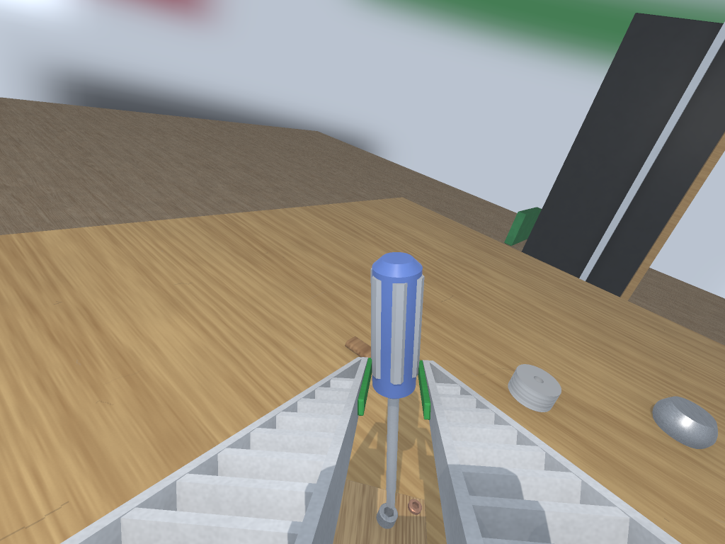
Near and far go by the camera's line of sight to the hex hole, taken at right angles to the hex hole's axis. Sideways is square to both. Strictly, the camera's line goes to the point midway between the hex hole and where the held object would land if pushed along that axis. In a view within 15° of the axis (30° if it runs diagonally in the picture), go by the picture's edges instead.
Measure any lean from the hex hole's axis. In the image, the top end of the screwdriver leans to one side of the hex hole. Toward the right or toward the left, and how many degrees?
Toward the left, 14.3°

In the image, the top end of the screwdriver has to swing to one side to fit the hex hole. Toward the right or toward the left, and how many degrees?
Toward the right, 14.3°

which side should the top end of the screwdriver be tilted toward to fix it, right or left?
right

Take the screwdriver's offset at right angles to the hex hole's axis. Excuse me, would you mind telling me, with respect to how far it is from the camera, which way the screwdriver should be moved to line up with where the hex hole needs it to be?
Nearer the camera
